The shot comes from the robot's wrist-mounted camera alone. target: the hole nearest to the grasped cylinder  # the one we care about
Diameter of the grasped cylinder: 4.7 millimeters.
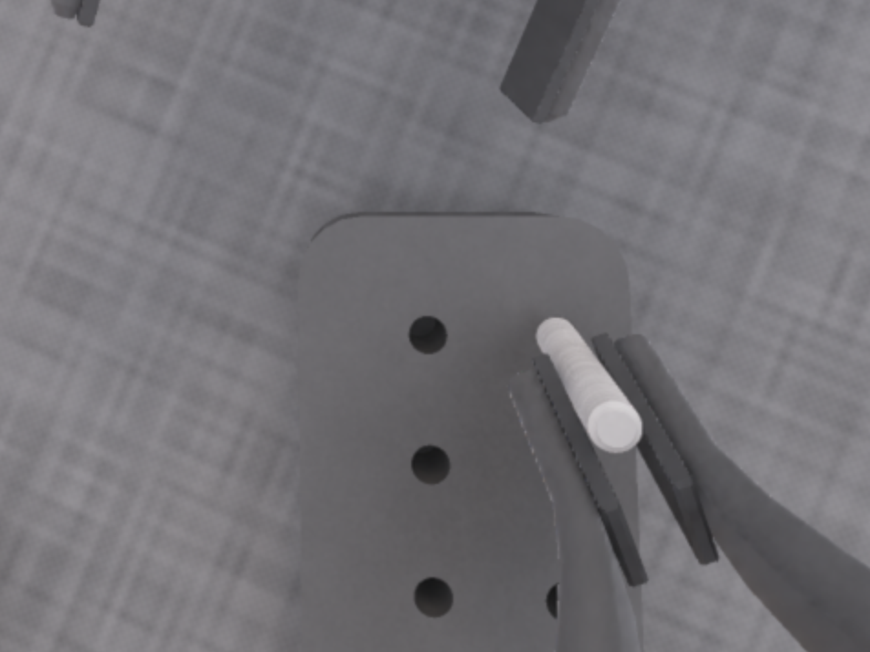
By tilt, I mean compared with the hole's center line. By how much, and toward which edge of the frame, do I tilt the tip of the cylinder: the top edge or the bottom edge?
6° toward the bottom edge

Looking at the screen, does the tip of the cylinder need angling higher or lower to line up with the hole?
Lower

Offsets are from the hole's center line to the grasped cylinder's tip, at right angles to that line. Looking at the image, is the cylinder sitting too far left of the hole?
Yes

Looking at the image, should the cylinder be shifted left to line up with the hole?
No

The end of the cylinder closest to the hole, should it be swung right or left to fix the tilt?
It should be swung left.

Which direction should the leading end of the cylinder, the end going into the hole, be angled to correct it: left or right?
left

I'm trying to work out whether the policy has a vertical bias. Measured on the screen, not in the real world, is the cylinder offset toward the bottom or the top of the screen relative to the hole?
Top

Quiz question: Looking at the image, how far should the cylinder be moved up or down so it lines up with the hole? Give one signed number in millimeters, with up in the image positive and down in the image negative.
-0.7 mm
